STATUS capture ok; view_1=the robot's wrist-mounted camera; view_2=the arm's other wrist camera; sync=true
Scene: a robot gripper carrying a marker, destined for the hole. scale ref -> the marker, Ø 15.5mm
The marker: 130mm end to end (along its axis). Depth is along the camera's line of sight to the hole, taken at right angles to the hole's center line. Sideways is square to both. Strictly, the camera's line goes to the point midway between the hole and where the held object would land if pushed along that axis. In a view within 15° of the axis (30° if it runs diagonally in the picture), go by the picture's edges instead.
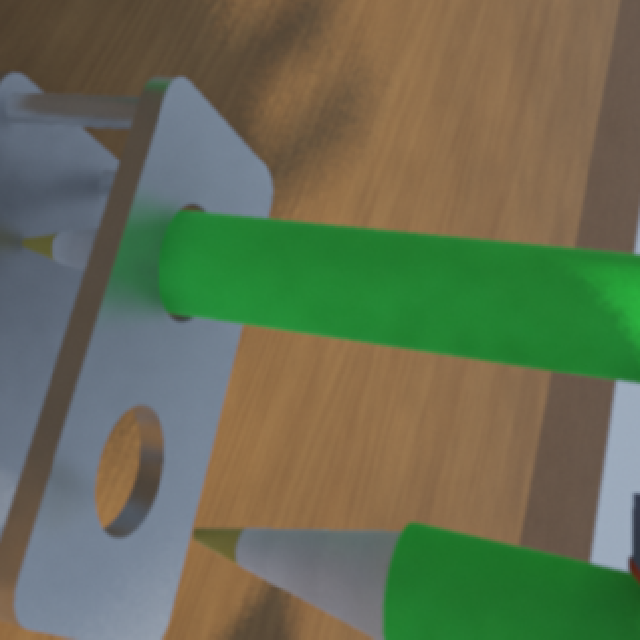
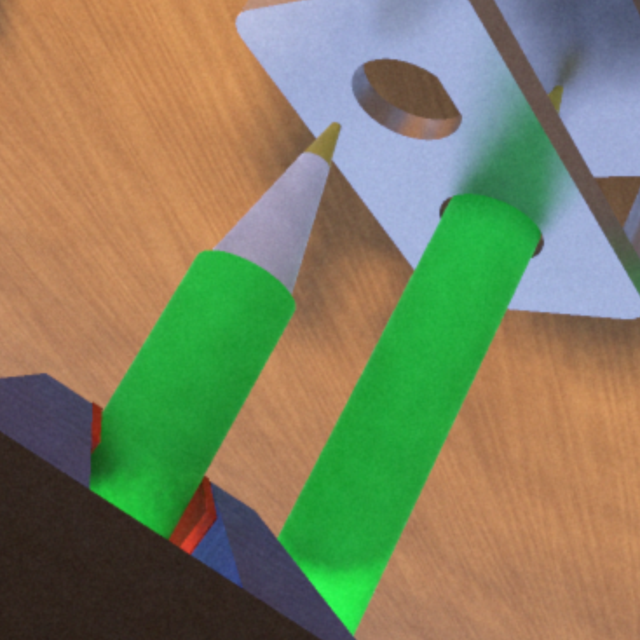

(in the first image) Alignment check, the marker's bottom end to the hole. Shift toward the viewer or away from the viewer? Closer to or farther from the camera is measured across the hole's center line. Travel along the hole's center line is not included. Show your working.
The first image: leading end at (195, 534), hole at (131, 470)
The second image: leading end at (336, 125), hole at (405, 100)
Let g be the gap along the axis, d the offset away from the first image's camera, and s the offset downward in the first image
s ≈ 5.8 mm
In the first image it looks 10.3 mm out along the axis: 0.86 g + 0.51 d - 0.01 s = 10.3
In the second image it looks -7.1 mm across the axis (right is positive): -0.63 d - 0.78 s = -7.1
Solving: g = 9.6 mm, d = 4.1 mm
Answer: Toward
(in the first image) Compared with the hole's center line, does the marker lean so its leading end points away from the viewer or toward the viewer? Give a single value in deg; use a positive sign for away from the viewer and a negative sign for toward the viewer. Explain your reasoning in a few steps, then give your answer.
If it were straight, the marker would be seen about 63° from end-on
It's seen about 63° from end-on
Its rear end leans 63 - 63 = 0°
Answer: 0
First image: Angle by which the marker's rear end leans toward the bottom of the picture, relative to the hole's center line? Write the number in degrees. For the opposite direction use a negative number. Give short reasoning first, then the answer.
Leading end at (195, 534)
30 mm back along its center line: (410, 590)
If it were straight, that would be at (410, 590)
The difference has a component of 0.0 px toward the bottom of the picture
At about 9.05 px/mm, that's 0.0 / 9.05 = 0.0 mm
Its rear end leans asin(0.0 / 30) = 0° that way
Answer: 0
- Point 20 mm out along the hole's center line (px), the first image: (261, 501)
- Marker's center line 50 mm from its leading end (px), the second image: (172, 410)
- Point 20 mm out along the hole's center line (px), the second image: (348, 204)
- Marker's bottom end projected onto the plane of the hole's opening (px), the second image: (364, 77)
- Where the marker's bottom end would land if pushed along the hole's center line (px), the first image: (135, 518)
